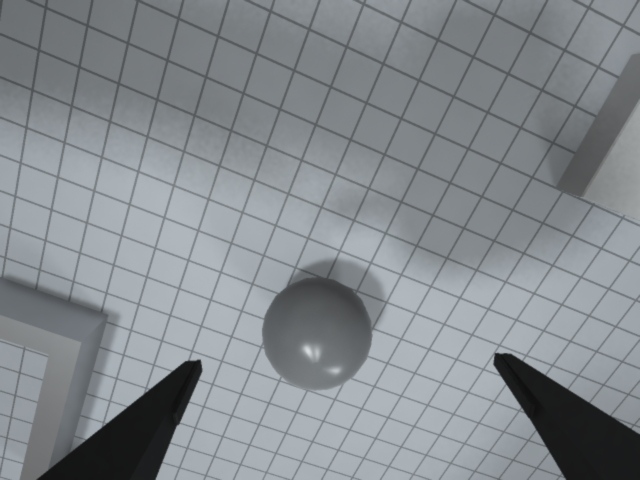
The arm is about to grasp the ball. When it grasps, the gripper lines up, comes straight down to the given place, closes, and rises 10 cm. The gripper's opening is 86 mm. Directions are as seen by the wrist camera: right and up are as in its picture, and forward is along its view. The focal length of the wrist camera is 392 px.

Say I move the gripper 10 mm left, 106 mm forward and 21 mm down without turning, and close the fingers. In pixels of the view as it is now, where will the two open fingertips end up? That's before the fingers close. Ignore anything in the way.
(240, 342) and (391, 338)

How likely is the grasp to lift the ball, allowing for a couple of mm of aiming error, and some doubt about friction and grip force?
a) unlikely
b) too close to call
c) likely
c
